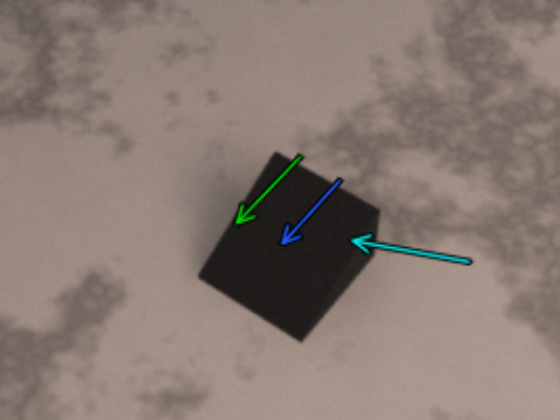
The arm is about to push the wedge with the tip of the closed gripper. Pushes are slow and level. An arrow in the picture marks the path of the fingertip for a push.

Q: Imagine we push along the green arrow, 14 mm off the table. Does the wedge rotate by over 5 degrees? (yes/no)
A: yes
